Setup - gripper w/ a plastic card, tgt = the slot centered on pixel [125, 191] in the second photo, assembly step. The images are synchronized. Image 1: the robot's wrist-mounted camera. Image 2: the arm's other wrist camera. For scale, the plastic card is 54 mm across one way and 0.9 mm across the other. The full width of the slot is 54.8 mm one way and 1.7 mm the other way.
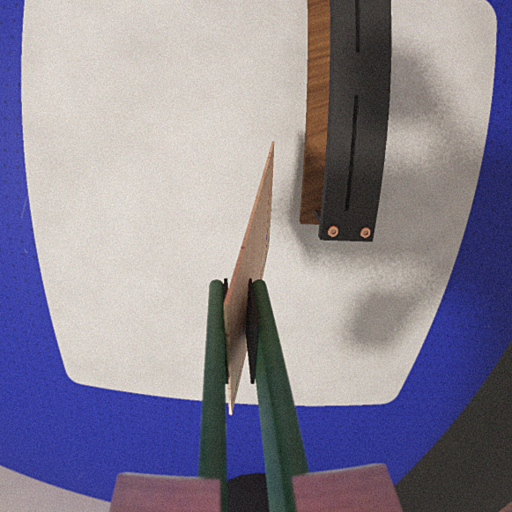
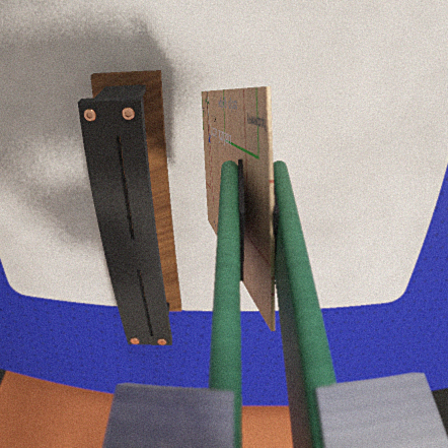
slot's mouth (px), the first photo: [352, 154]
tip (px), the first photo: [270, 198]
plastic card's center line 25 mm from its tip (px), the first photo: [263, 231]
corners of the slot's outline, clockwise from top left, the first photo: [354, 96], [358, 96], [348, 209], [345, 209]
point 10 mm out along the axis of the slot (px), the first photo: [359, 157]
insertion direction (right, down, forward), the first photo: [0.05, -0.44, 0.90]
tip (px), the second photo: [205, 157]
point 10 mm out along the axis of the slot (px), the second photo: [120, 202]
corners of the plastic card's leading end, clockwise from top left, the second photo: [201, 94], [203, 94], [209, 216], [207, 216]
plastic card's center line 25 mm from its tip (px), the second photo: [216, 168]
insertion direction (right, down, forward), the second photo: [-0.05, -0.37, 0.93]
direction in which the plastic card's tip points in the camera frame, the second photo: [-0.23, -0.10, 0.97]
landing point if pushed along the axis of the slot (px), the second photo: [205, 149]
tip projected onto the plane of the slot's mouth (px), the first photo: [269, 193]

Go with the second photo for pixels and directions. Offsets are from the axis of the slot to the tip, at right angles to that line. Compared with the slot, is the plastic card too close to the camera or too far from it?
Too close

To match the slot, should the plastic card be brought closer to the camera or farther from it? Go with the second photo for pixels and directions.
Farther

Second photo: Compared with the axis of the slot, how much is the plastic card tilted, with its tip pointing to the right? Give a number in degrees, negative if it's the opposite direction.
-6

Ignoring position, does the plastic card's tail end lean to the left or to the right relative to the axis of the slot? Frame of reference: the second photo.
right

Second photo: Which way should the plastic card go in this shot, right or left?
It should go left.

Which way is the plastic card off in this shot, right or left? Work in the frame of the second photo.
It's off to the right.

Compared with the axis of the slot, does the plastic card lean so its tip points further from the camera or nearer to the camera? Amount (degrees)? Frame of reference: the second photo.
further, 18 degrees

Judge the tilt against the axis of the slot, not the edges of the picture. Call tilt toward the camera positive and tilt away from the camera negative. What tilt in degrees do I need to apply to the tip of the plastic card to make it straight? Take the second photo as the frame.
+18°
